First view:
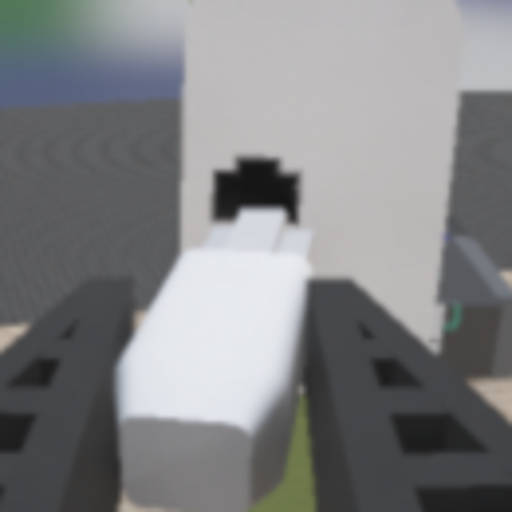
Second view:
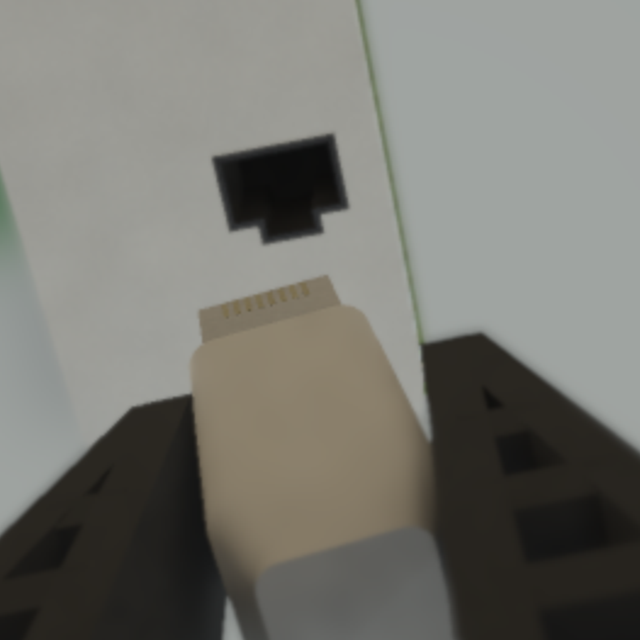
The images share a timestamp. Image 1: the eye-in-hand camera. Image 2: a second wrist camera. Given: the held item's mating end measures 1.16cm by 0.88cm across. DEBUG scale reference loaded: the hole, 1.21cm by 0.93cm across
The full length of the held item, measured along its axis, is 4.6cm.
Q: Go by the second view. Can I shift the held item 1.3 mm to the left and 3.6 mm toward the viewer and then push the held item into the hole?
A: Not yet. Tilt the held item's back end 8.4° to the left and 2.7° away from the viewer, pivoting on its tip. Roll it 2.1° clockwise, as seen from its back end. Then make that move, and slide it straight in.

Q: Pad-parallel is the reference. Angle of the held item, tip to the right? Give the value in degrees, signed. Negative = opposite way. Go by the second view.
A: -8.8
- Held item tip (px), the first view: [263, 253]
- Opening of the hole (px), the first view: [256, 197]
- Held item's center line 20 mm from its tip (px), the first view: [238, 323]
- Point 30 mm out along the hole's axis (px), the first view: [260, 272]
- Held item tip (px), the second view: [272, 325]
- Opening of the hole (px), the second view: [281, 183]
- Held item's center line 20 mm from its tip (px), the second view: [299, 417]
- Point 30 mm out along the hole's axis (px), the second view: [265, 270]
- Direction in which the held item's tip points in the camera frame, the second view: [-0.15, -0.36, 0.92]
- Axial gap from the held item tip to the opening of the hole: 33.7 mm
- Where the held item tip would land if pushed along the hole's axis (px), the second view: [288, 216]
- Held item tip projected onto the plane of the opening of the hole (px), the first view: [257, 173]
